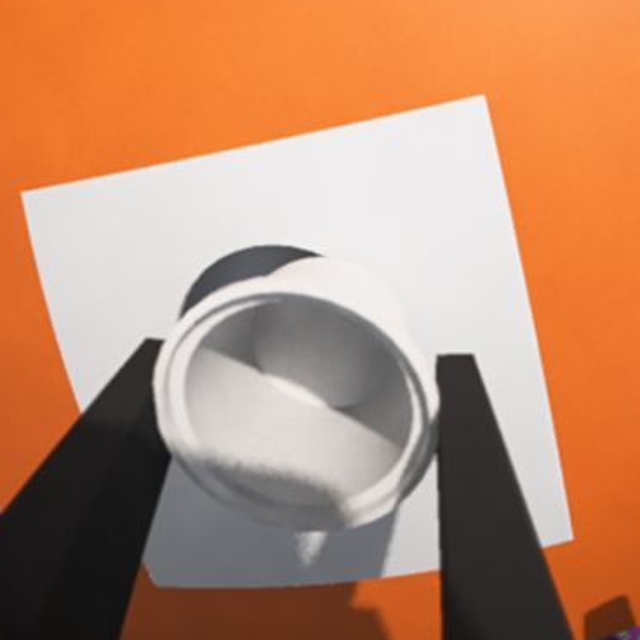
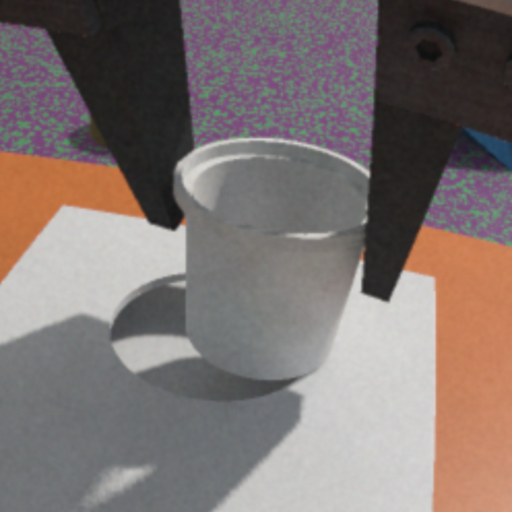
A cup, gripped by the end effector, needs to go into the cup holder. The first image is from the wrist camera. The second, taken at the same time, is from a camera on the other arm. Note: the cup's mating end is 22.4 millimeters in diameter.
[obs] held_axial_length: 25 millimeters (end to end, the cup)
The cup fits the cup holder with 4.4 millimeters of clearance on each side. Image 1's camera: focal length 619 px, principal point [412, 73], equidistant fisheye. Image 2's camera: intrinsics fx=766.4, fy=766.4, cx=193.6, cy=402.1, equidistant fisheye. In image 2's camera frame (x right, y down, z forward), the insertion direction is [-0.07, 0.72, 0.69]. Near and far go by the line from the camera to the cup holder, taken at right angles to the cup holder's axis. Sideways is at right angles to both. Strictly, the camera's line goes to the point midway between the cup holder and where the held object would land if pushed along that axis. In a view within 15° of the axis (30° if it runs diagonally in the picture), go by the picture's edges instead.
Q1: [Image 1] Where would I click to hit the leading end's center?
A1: [326, 337]
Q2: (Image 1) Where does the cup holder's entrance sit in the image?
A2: [281, 353]
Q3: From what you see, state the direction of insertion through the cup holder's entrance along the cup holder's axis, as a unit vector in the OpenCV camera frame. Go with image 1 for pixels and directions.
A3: [0.00, 0.09, 1.00]
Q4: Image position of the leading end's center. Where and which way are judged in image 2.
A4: [260, 330]
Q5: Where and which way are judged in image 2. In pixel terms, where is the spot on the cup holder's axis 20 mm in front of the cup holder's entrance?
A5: [225, 214]
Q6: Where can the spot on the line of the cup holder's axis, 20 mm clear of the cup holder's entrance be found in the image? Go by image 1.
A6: [244, 415]
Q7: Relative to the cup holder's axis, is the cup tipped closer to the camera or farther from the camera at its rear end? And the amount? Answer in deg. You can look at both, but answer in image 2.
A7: 0°
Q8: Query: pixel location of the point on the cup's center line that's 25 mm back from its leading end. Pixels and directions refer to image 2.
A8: [282, 182]
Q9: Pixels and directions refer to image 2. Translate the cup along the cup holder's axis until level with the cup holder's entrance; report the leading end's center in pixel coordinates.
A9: [259, 333]
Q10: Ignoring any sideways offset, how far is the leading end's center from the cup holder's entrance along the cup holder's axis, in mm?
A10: 1 mm
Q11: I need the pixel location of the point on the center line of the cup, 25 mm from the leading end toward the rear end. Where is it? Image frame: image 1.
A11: [291, 418]
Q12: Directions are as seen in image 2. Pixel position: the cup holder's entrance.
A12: [213, 329]
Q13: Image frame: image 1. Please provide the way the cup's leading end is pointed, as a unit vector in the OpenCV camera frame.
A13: [0.00, 0.09, 1.00]
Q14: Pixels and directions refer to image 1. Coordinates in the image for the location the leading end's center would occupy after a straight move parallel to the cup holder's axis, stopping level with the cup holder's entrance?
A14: [326, 335]
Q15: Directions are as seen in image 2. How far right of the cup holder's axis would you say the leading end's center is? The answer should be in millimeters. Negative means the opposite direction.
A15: 7
